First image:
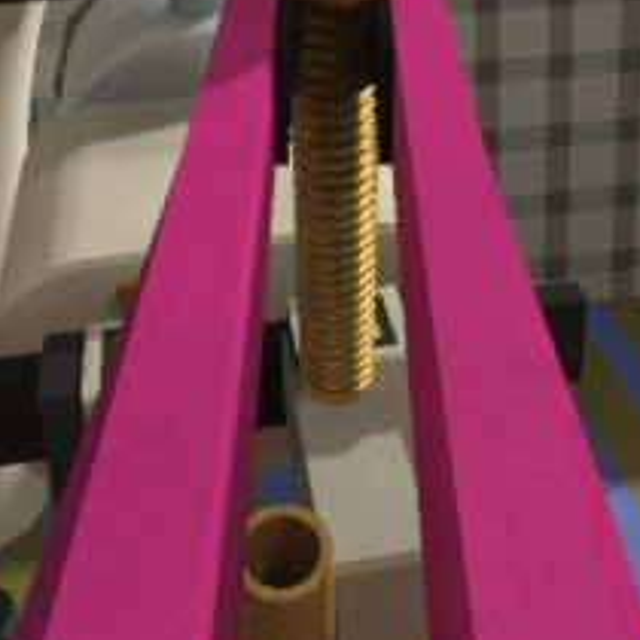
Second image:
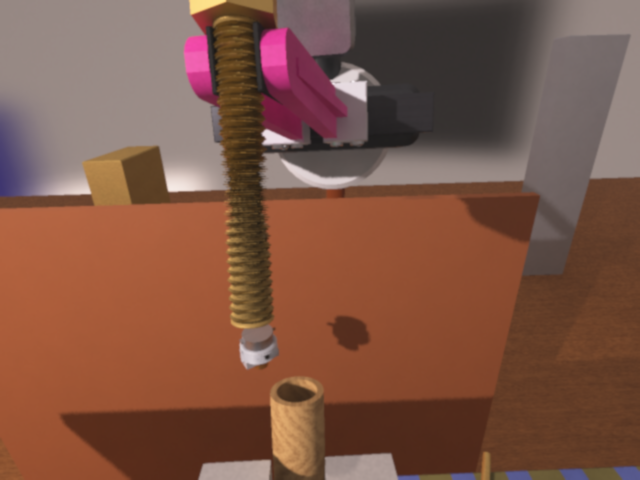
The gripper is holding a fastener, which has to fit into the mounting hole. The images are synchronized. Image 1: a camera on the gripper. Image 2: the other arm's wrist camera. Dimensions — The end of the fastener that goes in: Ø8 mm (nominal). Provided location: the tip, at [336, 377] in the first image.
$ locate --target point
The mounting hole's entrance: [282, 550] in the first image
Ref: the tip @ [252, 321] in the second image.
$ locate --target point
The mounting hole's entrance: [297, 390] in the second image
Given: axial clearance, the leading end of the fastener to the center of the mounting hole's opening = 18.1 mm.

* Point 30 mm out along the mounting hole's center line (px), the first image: [272, 361]
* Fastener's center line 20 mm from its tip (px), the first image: [335, 236]
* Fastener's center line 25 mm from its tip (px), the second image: [245, 181]
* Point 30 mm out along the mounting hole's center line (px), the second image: [292, 248]
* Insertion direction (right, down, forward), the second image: [0.02, 0.99, 0.14]
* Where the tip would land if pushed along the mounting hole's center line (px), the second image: [257, 412]
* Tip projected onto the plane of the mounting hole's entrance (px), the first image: [337, 483]
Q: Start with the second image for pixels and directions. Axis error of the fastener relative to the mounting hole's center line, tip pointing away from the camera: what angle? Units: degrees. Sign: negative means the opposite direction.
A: 0
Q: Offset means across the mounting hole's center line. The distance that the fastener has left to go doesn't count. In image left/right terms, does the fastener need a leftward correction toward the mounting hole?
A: No
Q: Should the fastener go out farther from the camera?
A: Yes
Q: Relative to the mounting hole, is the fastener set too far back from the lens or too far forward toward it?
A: Too far forward toward the lens, 6.2 mm.
